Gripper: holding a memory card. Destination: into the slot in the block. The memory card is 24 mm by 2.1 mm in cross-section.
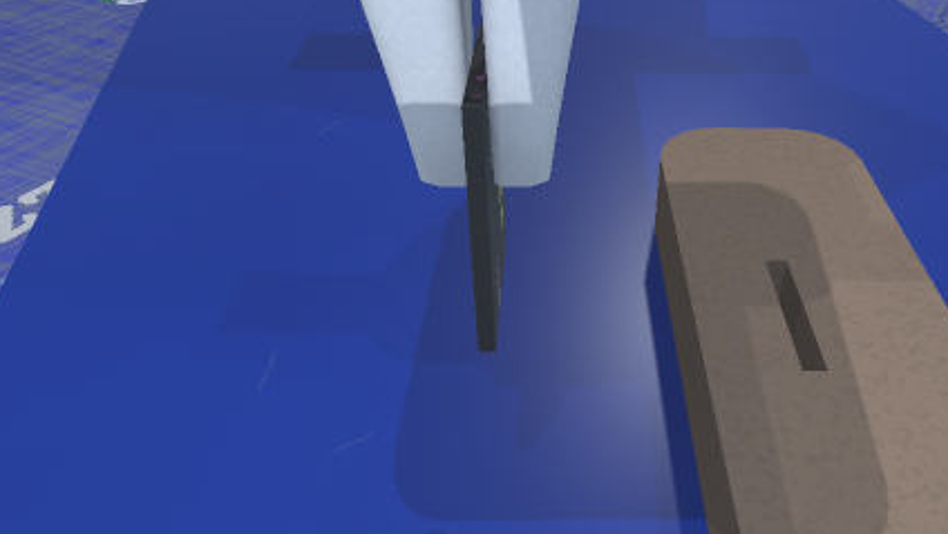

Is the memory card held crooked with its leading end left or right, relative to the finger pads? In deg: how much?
0°
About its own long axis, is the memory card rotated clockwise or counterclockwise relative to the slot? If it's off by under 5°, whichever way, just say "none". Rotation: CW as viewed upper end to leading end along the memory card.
none
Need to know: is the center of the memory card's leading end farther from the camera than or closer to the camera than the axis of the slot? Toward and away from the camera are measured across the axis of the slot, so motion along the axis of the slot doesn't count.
Closer
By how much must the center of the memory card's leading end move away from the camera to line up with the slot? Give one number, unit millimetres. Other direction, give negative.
13.5
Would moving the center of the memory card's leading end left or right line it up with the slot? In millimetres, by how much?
40.9 mm right
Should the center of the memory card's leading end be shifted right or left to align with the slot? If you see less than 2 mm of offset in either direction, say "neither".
Right
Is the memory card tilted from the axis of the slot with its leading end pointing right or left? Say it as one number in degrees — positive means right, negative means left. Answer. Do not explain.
1
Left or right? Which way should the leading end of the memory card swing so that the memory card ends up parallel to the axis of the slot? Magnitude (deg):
1° left
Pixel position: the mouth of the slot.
(794, 311)
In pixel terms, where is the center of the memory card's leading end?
(493, 293)
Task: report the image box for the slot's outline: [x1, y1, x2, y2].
[765, 260, 828, 370]
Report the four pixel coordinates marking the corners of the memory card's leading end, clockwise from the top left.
(491, 243), (506, 243), (495, 353), (478, 353)
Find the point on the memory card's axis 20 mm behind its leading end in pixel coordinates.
(486, 156)
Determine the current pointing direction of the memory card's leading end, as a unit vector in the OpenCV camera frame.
[0.00, 0.83, 0.56]
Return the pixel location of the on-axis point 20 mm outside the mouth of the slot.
(819, 191)
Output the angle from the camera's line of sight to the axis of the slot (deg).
53
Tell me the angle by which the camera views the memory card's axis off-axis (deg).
54
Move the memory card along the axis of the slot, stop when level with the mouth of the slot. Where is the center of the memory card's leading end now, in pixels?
(495, 343)
